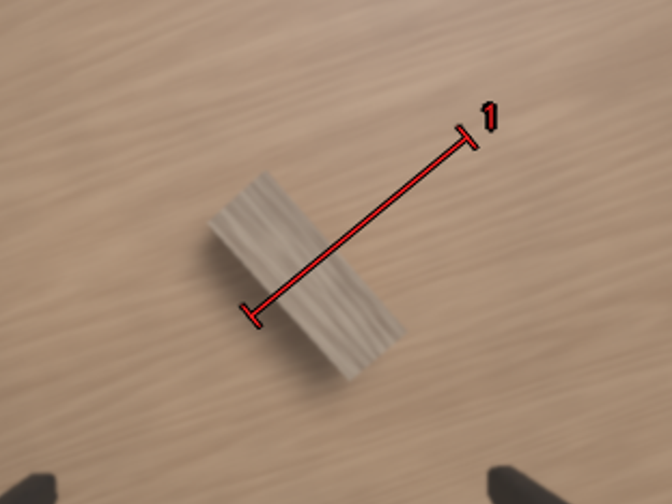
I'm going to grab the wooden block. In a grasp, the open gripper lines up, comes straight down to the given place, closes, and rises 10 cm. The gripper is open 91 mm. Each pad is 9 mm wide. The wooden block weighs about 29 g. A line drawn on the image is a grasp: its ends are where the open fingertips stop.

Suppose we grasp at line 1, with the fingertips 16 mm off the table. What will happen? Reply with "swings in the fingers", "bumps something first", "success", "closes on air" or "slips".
success
